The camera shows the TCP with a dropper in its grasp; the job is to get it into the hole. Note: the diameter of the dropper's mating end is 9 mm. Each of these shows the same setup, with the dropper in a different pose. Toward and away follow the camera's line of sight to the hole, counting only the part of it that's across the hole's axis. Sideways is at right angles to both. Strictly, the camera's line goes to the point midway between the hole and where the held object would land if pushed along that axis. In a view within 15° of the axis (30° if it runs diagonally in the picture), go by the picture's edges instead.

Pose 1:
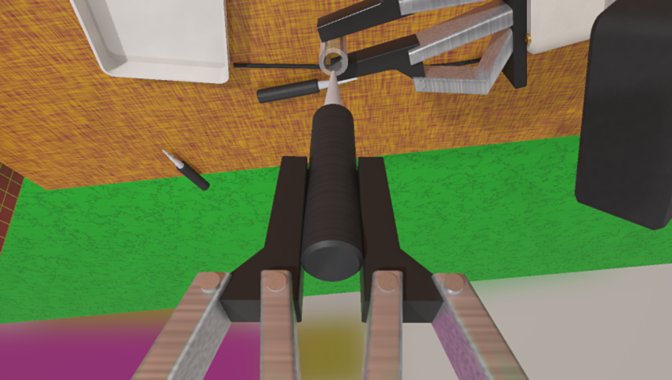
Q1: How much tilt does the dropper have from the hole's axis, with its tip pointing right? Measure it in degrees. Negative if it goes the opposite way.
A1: 0
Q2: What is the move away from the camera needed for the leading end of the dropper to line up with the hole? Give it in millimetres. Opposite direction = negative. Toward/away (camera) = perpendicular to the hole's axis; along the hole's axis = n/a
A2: 0.0
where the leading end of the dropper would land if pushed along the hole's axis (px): [333, 62]

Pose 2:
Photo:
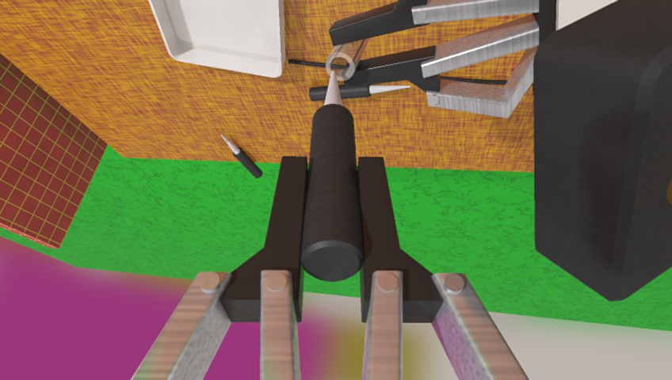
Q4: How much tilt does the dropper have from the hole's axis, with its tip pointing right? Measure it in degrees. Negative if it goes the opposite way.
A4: -12
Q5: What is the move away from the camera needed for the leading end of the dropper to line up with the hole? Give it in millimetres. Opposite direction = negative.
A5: -0.8
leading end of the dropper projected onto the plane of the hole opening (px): [336, 66]

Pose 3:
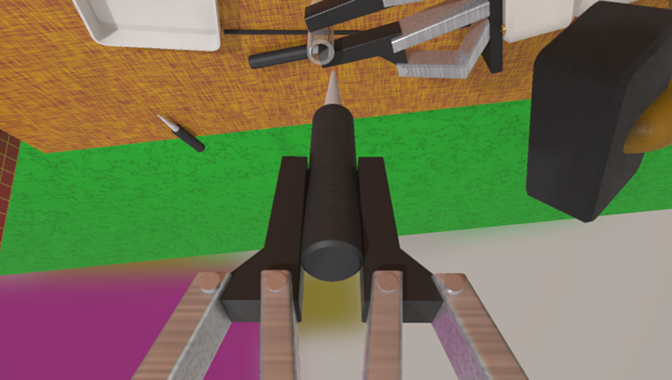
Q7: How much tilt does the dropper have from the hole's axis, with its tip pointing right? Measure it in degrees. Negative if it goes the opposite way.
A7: 1
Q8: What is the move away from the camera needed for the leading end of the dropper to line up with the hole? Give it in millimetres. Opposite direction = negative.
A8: 4.5
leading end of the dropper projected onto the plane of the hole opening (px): [332, 44]

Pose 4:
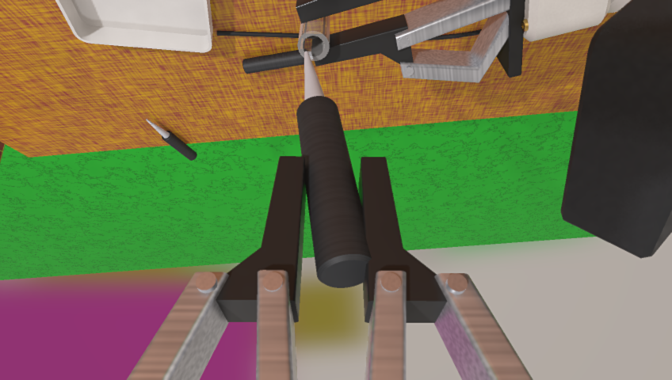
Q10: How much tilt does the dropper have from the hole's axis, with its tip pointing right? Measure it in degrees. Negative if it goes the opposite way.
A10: -8
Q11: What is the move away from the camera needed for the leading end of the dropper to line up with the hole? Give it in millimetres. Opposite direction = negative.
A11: -2.3
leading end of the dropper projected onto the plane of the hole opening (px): [306, 50]

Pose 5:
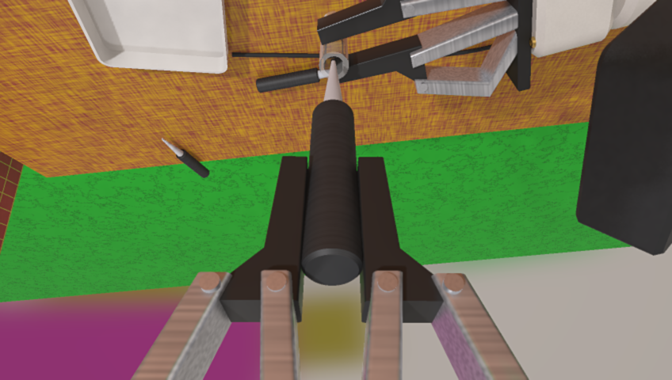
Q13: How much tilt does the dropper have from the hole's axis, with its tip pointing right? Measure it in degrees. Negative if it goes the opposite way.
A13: 0
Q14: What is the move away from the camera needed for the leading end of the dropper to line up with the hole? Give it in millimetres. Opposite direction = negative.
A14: 5.0
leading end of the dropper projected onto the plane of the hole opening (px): [333, 55]

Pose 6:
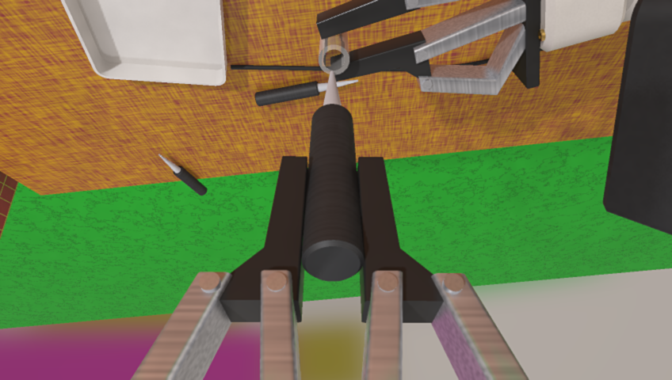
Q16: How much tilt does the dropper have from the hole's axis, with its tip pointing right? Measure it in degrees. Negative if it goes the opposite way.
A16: 0
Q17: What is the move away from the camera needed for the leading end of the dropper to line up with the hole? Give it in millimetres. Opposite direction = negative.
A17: -5.8
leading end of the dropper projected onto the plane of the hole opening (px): [332, 72]

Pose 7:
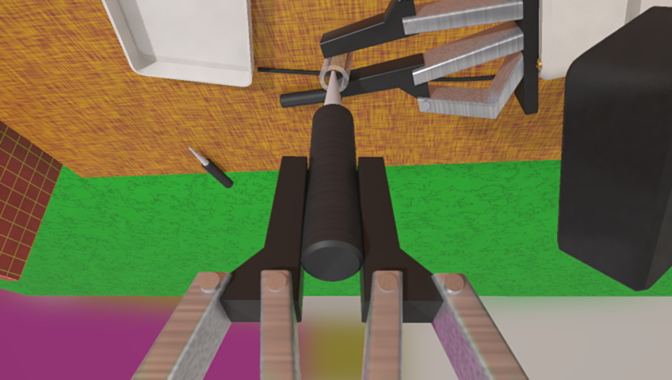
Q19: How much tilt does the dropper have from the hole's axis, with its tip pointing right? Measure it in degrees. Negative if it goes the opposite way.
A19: -6
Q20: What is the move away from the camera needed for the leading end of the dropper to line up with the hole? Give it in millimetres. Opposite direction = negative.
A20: 4.9
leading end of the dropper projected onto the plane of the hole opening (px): [334, 69]

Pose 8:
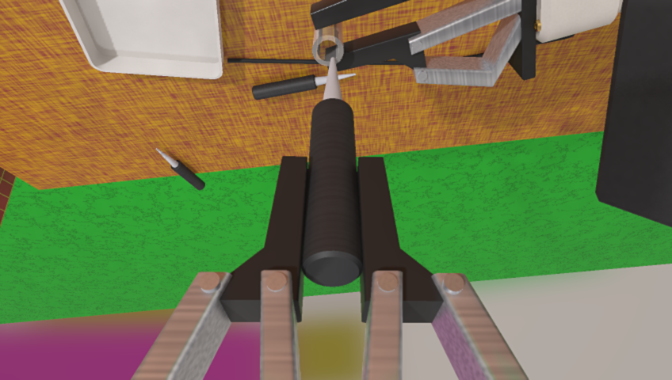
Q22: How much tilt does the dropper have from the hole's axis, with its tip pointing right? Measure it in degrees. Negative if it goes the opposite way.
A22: 0
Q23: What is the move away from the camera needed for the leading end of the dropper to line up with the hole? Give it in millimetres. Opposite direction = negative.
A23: -3.0
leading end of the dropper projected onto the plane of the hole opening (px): [332, 57]
